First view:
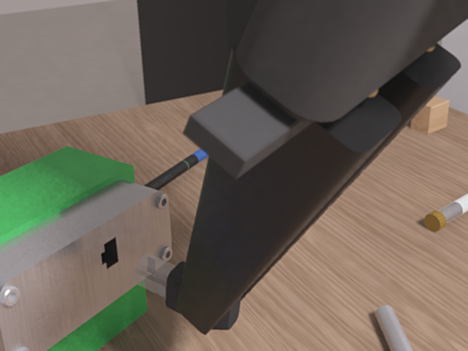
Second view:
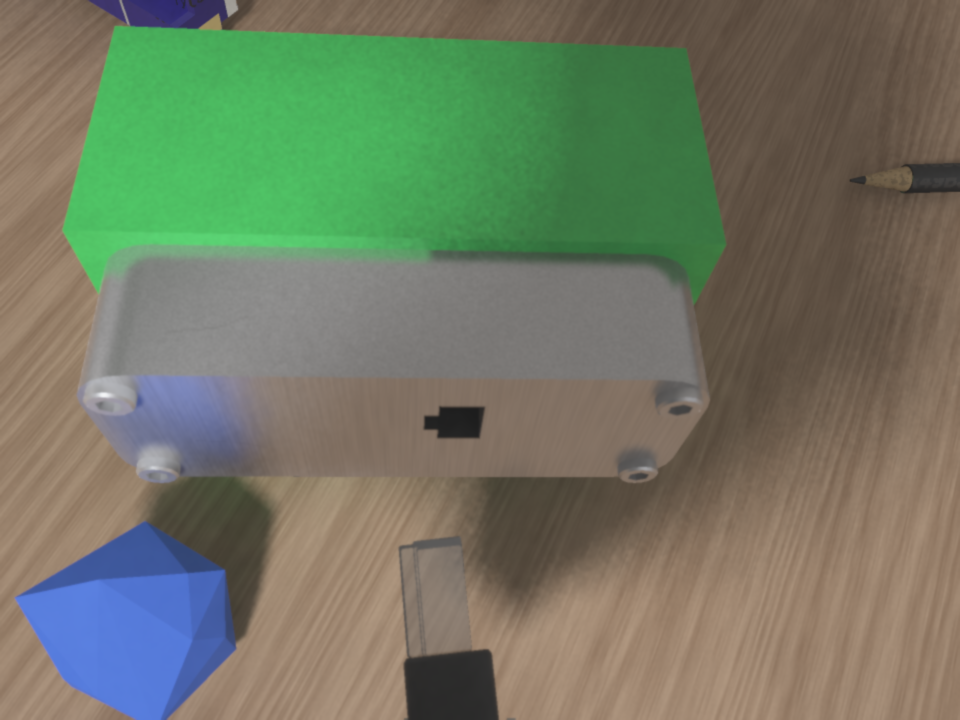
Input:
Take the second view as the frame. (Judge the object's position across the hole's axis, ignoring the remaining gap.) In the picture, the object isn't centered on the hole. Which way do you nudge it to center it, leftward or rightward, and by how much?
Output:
Rightward, 4 mm
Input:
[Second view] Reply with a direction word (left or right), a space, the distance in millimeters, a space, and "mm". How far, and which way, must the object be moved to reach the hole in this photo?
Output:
right 4 mm
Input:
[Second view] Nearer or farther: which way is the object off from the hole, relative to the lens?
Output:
Nearer
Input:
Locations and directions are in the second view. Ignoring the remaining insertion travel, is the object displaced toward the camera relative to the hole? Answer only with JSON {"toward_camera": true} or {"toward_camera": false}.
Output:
{"toward_camera": true}
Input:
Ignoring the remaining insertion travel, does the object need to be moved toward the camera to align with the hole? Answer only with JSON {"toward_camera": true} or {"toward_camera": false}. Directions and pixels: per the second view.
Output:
{"toward_camera": false}
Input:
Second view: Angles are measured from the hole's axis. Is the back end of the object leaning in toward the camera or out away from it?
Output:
away
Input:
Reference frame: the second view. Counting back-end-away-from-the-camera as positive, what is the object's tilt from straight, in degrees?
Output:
10 degrees
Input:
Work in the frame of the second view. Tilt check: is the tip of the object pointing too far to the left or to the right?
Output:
left
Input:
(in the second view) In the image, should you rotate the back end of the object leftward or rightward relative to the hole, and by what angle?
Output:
Leftward, 5°
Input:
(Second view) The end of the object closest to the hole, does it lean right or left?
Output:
It leans left.
